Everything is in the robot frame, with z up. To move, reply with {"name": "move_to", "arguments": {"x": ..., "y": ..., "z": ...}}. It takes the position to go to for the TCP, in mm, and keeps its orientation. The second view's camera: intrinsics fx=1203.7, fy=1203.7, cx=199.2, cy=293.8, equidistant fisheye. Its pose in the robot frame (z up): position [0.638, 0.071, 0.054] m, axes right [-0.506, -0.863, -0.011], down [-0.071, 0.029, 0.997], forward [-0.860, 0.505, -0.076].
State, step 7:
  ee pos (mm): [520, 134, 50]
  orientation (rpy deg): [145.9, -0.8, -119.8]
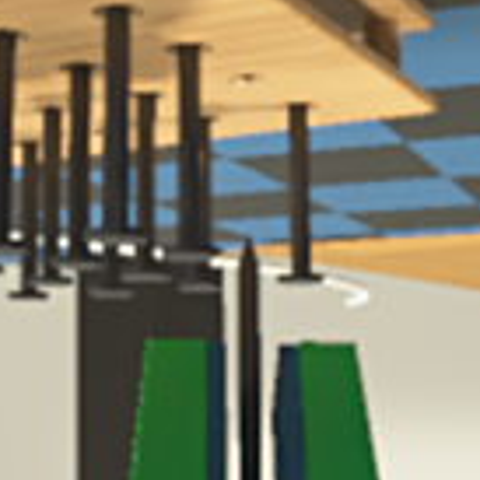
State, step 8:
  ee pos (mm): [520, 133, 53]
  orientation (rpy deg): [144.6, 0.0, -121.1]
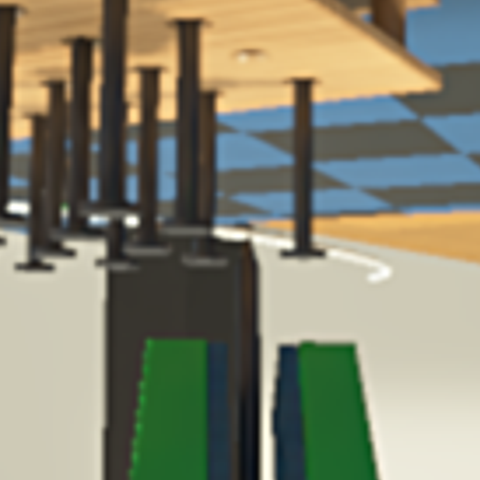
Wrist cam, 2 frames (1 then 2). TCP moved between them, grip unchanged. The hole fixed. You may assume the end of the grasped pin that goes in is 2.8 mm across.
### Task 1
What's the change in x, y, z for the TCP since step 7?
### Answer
[0, -1, 3]
